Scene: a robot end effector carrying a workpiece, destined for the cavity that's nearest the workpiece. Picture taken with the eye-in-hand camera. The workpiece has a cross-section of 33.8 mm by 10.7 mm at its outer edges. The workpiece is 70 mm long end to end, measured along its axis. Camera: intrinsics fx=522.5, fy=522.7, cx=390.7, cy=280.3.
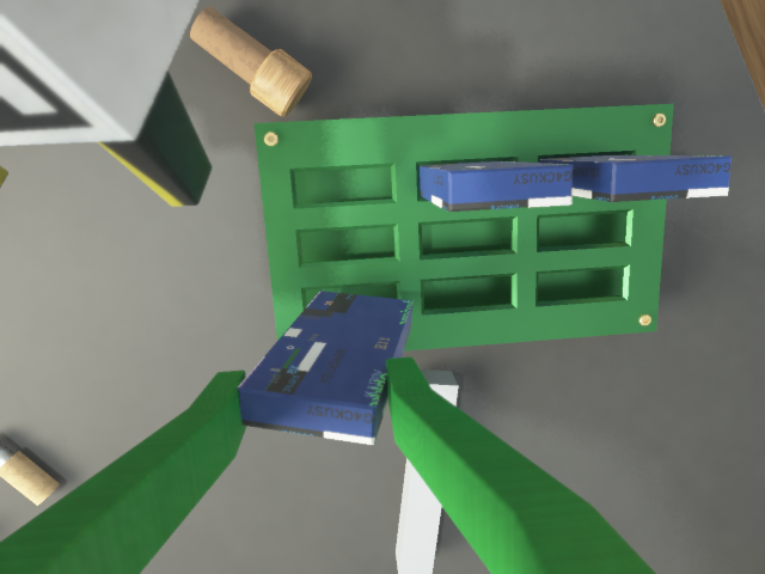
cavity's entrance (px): [352, 302]
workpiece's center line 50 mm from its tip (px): [327, 376]
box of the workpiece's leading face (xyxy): [322, 292, 411, 325]
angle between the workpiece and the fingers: 15°
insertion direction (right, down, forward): [-0.08, -0.24, 0.97]
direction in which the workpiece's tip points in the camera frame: [0.16, -0.32, 0.93]
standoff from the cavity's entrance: 8.7 mm
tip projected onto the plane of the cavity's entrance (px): [365, 302]
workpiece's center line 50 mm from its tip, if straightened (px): [372, 362]
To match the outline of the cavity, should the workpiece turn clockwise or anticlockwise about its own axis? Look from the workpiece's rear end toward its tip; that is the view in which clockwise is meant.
anticlockwise
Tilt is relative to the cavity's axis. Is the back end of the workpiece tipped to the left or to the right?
left
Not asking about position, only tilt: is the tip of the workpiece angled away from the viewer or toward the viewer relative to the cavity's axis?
toward
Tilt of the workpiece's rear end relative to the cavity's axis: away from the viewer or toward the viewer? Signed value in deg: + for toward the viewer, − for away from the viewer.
-4
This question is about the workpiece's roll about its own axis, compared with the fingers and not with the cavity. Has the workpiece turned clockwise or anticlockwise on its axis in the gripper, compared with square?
clockwise
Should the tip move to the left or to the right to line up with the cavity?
left
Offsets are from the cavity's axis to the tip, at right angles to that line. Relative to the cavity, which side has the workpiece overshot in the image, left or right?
Right
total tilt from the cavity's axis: 15°
